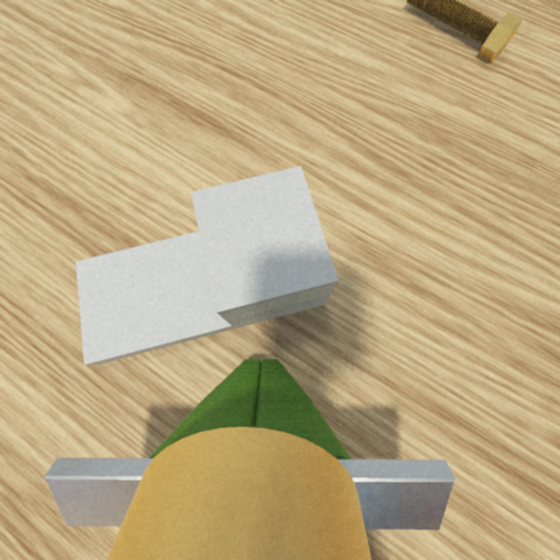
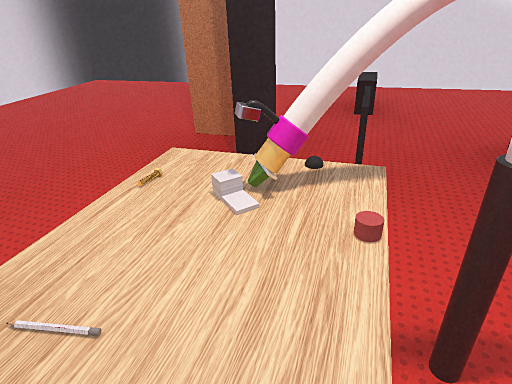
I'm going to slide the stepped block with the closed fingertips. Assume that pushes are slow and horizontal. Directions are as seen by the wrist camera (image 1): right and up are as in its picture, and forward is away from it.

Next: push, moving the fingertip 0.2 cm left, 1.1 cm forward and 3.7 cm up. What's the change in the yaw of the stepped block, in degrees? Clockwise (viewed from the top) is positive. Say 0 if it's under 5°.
-9
